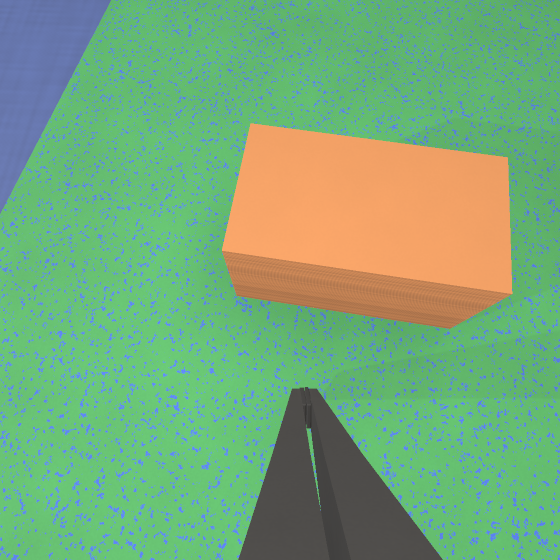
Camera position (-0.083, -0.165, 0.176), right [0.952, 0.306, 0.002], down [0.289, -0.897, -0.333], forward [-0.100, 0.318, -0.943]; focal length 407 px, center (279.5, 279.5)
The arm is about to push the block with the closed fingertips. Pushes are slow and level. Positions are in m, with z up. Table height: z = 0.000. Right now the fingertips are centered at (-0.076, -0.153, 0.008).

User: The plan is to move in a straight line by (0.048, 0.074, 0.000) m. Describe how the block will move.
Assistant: It slides, and turns counterclockwise by about 25° (seen from above).
